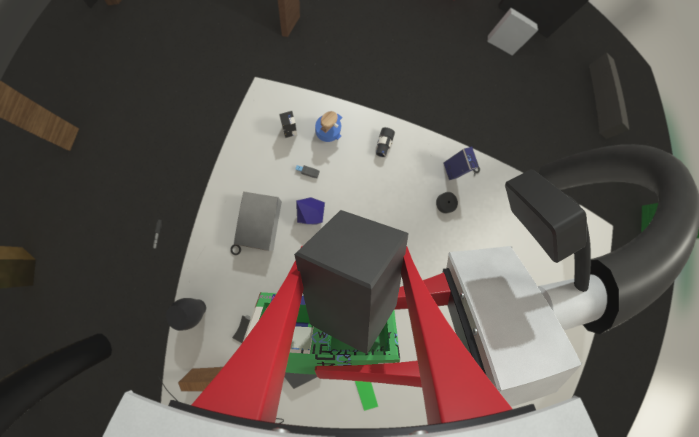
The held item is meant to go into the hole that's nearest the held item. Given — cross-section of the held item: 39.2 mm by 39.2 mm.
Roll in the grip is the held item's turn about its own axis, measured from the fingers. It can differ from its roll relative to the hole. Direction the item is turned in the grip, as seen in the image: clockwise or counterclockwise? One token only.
clockwise
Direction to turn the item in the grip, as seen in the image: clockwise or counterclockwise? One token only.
counterclockwise
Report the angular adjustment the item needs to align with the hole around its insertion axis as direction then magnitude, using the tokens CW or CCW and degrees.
CCW 30
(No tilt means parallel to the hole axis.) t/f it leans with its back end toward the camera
true
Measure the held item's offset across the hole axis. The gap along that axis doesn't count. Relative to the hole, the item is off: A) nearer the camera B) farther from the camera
A
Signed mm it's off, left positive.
2.7 mm
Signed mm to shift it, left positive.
-2.7 mm
